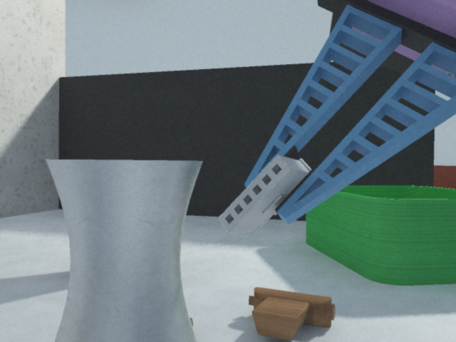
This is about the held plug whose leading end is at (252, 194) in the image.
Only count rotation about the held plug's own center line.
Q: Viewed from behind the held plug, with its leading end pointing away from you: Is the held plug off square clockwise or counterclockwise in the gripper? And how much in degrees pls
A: 12° counterclockwise
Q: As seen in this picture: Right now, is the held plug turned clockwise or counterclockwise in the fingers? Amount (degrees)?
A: 12° clockwise
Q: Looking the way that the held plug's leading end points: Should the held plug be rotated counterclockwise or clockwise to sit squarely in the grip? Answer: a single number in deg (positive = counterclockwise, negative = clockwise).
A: -12
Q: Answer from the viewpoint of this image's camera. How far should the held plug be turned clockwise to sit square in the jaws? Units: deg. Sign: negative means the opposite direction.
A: -12
